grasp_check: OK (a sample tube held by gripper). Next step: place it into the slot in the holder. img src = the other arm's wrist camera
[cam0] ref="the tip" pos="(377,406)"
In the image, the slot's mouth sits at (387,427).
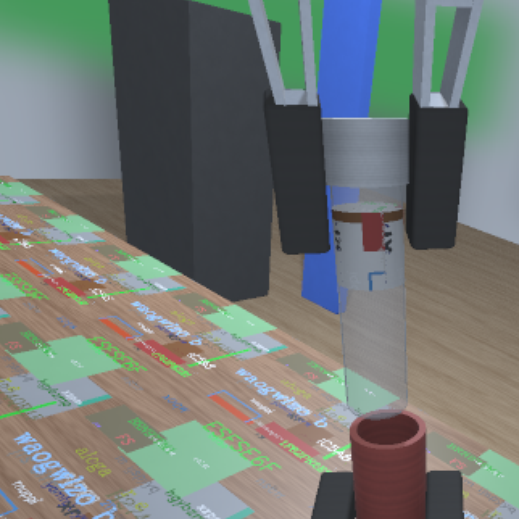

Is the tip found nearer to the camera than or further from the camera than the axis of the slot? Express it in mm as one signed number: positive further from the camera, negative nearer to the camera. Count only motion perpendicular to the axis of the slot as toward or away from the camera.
2.4
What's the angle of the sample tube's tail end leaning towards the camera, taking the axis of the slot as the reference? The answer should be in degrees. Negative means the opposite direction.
-2
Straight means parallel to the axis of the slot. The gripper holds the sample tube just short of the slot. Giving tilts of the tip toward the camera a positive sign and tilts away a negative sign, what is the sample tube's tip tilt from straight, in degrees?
+2°
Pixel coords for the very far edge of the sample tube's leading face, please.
(377,394)
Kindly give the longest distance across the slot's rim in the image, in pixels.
62
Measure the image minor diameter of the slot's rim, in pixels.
32
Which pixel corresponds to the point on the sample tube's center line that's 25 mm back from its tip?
(372,307)
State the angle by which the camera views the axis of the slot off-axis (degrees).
58
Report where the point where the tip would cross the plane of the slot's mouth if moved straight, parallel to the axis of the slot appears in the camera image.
(378,423)
